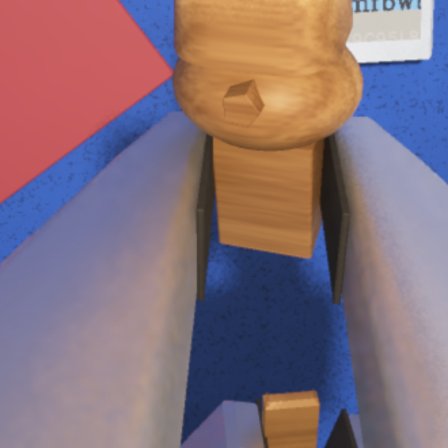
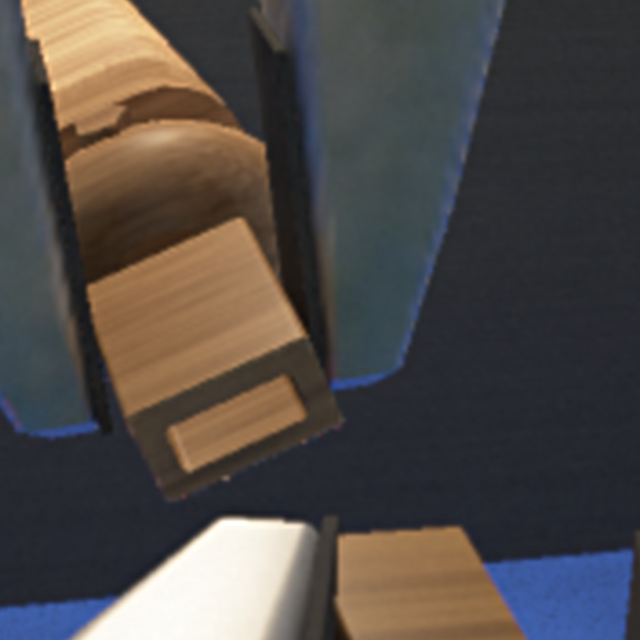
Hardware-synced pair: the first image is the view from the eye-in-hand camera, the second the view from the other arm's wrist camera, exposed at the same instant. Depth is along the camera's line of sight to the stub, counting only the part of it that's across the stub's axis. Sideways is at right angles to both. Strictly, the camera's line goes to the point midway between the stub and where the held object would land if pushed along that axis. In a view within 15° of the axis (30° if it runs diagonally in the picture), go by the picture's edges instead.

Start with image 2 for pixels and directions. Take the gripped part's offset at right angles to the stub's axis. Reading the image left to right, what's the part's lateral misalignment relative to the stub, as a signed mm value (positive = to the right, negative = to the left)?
-4.5 mm
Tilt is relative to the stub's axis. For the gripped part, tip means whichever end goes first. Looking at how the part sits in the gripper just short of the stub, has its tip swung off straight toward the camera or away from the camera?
Its tip has swung 9° away from the camera.
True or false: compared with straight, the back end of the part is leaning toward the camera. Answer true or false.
true
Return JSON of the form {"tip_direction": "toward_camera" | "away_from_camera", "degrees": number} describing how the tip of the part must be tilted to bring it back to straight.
{"tip_direction": "toward_camera", "degrees": 9}
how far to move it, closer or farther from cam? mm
closer, 2.4 mm
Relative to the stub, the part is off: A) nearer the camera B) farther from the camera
B
